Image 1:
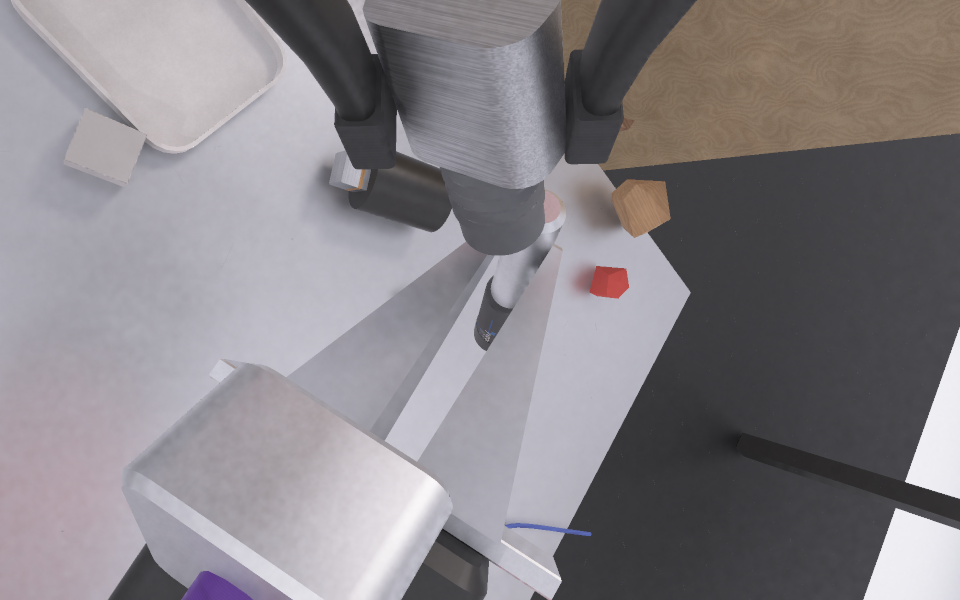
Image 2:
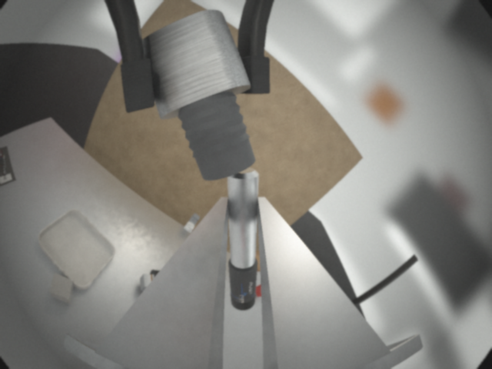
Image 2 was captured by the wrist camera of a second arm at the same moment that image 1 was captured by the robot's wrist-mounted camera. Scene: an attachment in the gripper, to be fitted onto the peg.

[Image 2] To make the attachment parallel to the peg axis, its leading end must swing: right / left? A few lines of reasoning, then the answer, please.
Leading end at (229, 168)
50 mm back along its center line: (187, 48)
If it were straight, that would be at (228, 39)
The difference has a component of 41.5 px left
At about 2.69 px/mm, that's 41.5 / 2.69 = 15.4 mm
Its back end leans asin(15.4 / 50) = 18° that way, so its leading end points right
Final answer: left

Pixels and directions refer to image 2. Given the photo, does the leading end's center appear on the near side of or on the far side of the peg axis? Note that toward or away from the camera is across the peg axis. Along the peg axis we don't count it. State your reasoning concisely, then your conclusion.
Image 2: leading end at (229, 168), peg at (243, 169)
Image 1: leading end at (503, 222), peg at (541, 206)
Let g be the gap along the axis, d the offset away from image 2's camera, and s the offset to the right in image 2
s ≈ -5.8 mm
In image 2 it looks 0.4 mm out along the axis: 0.96 g + 0.28 d + 0.01 s = 0.4
In image 1 it looks -7.1 mm out along the axis: 0.57 g + 0.81 d - 0.14 s = -7.1
Solving: g = 4.2 mm, d = -12.7 mm
Final answer: near side

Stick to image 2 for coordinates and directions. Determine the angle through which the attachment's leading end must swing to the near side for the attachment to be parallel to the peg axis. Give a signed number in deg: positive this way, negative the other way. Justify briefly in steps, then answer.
If it were straight, the attachment would be seen about 74° from end-on
It's seen about 76° from end-on
Its back end leans 76 - 74 = 2° to the far side, so its leading end points to the near side
Final answer: -2

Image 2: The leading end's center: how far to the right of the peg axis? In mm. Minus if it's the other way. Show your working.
Leading end at (229, 168), peg at (243, 169)
Gap along the axis ≈ 4.2 mm
Pushed straight on, it lands at (229, 179)
Its miss has a component of 13.7 px left
Scale that way ≈ 2.37 px/mm
Offset = 13.7 / 2.37 = 5.8 mm
Final answer: -5.8
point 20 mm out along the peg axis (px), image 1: (558, 160)
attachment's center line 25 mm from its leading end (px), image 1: (487, 147)
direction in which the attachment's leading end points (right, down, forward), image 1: [0.15, 0.53, 0.84]
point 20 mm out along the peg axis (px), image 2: (243, 125)
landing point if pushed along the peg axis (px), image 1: (500, 230)

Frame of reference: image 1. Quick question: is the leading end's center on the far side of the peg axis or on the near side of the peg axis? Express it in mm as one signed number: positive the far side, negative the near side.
-11.1

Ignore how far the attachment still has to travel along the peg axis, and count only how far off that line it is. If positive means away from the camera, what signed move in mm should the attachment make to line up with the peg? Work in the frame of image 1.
+11.1 mm
